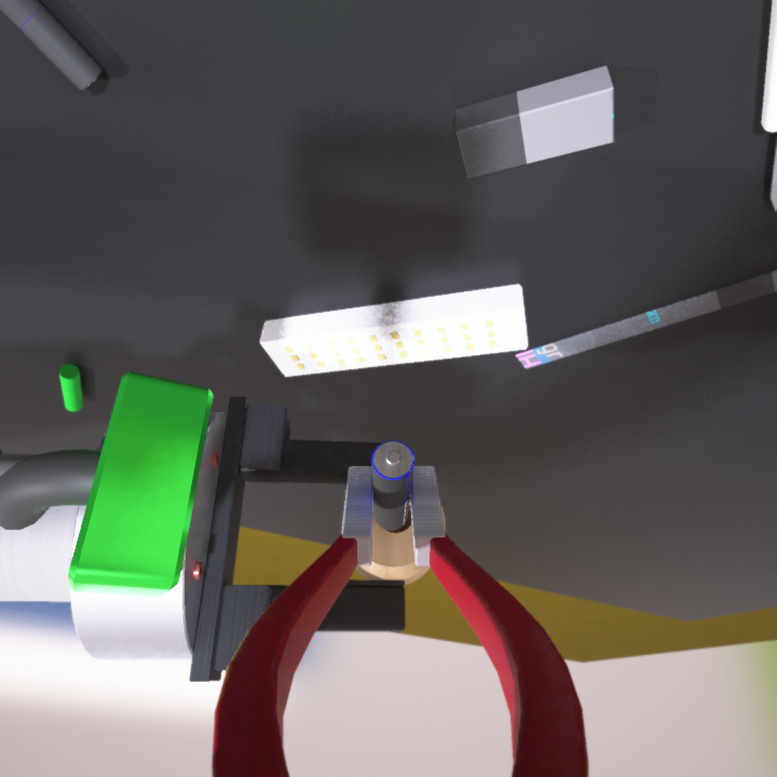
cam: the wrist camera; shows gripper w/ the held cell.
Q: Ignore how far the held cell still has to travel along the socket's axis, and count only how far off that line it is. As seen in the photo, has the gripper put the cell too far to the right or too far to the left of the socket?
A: It has put it too far to the left.

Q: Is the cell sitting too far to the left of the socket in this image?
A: Yes

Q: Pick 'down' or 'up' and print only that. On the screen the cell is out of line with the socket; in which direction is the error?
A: down

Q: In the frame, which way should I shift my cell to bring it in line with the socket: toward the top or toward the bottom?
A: top

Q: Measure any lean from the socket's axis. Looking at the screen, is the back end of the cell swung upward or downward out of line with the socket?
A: upward

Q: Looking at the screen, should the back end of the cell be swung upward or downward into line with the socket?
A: downward

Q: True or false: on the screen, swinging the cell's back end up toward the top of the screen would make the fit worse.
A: True
